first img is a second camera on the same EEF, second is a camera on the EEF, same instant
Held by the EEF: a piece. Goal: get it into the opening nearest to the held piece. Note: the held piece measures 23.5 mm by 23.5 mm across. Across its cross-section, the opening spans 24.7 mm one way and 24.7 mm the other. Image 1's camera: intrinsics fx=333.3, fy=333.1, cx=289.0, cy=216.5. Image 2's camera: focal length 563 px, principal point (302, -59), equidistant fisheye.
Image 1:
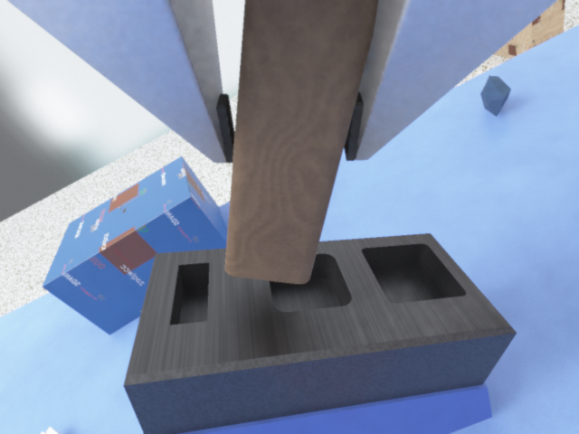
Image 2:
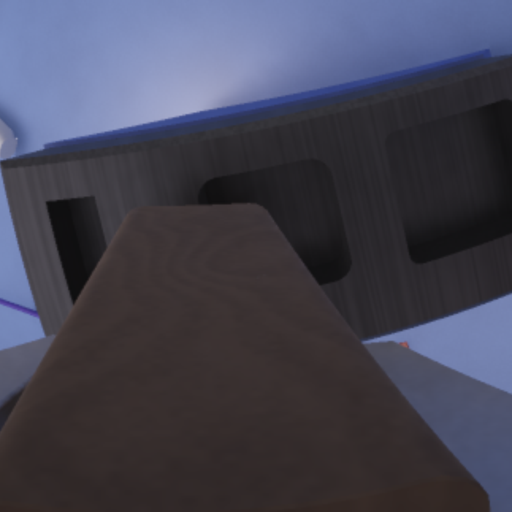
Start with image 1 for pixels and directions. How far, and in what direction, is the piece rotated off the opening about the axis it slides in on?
10 degrees clockwise
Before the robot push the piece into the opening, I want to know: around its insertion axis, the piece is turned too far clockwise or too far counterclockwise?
Too far clockwise
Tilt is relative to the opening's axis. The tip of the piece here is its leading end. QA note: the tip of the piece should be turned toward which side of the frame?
Right
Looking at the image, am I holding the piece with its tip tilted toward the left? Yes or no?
Yes
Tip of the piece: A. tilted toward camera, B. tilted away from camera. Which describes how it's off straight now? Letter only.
A
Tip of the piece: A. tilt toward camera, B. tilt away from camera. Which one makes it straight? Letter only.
B
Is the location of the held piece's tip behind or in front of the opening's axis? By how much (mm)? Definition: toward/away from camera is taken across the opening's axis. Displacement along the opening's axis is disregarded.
In front, 3.8 mm
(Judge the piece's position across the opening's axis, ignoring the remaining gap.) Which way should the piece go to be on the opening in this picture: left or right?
right
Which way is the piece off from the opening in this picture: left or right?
left
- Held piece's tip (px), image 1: (269, 253)
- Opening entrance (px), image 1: (306, 279)
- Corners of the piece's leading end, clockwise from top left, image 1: (234, 225), (306, 235), (310, 285), (222, 275)
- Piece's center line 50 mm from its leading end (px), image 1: (298, 74)
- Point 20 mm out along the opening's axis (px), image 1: (311, 230)
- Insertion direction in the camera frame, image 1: [-0.04, 0.83, 0.56]
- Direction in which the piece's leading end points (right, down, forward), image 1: [-0.16, 0.83, 0.53]
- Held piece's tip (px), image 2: (201, 274)
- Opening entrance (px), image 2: (275, 232)
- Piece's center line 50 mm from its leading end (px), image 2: (215, 450)
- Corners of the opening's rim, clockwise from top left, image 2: (193, 181), (327, 154), (355, 276), (224, 304)
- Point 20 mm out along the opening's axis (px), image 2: (279, 266)
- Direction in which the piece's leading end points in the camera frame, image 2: [-0.19, 0.27, 0.94]
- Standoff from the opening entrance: 13.5 mm
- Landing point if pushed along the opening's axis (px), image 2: (208, 250)
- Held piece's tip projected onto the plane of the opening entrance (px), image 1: (268, 285)
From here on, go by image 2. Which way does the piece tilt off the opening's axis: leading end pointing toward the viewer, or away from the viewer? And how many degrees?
Away, 2°
